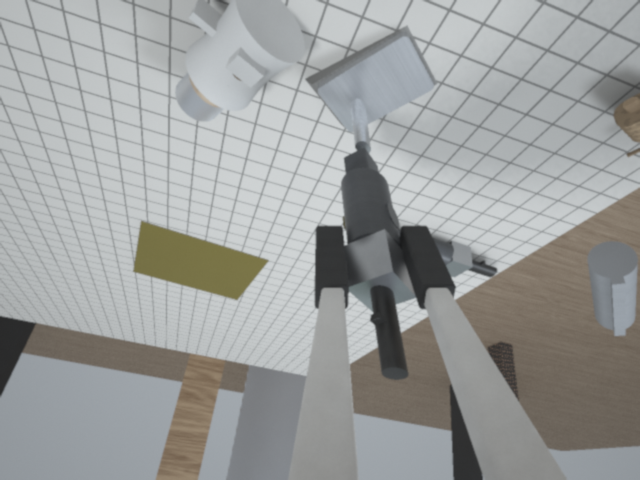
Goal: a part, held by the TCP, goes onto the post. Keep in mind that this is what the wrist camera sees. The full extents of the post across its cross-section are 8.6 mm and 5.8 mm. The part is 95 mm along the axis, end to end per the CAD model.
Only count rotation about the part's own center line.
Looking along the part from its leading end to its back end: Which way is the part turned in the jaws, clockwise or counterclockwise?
clockwise
